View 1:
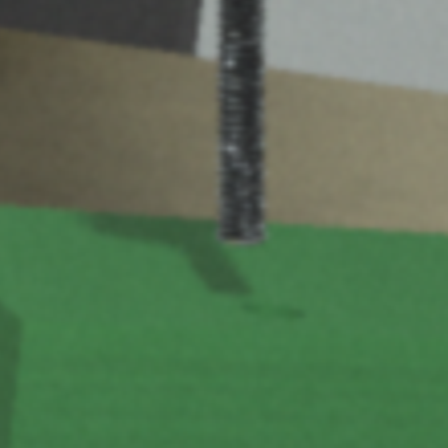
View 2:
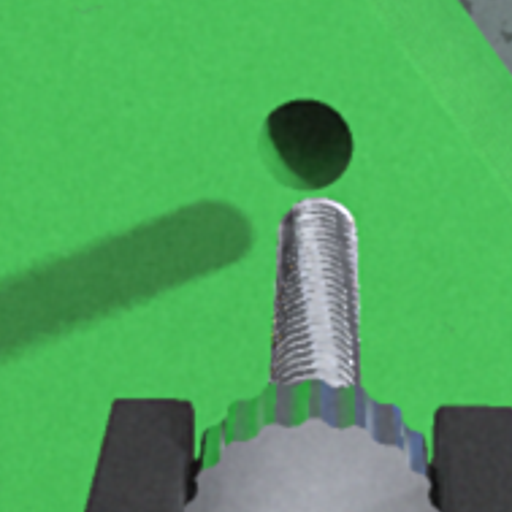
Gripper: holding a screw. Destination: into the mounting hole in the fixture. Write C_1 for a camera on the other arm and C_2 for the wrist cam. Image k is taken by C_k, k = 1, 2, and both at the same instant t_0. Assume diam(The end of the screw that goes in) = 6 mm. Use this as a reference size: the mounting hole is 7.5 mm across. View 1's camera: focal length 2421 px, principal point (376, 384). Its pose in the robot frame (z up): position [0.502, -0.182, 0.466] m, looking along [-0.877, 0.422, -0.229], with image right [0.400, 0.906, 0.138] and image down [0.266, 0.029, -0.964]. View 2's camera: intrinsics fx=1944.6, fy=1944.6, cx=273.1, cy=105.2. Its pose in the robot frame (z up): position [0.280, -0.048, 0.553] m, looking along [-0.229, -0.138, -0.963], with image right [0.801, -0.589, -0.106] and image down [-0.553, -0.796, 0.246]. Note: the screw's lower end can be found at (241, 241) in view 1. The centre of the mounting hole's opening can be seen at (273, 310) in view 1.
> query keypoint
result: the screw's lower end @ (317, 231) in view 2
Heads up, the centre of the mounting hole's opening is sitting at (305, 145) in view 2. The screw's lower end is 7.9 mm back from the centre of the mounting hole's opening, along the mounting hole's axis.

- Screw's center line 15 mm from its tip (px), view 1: (241, 113)
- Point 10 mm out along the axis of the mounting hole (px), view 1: (284, 227)
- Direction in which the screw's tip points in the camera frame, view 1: [-0.02, 0.96, 0.28]
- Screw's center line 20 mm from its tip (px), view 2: (315, 357)
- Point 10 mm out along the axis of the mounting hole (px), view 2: (293, 181)
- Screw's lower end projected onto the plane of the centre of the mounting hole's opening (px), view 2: (326, 200)
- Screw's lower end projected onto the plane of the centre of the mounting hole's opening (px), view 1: (233, 306)
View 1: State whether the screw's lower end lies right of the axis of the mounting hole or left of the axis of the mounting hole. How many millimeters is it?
4.8 mm left
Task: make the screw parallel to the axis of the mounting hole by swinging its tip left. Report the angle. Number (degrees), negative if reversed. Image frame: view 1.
+7
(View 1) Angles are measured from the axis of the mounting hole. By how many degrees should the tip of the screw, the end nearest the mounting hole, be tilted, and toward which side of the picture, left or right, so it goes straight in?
7° to the left
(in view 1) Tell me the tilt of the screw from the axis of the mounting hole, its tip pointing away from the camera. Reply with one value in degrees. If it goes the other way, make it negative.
+3
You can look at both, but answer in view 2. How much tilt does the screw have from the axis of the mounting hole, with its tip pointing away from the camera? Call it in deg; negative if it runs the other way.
-5
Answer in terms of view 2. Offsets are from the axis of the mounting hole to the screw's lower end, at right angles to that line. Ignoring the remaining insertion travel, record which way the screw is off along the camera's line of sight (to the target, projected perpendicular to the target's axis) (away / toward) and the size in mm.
Away, 3.9 mm
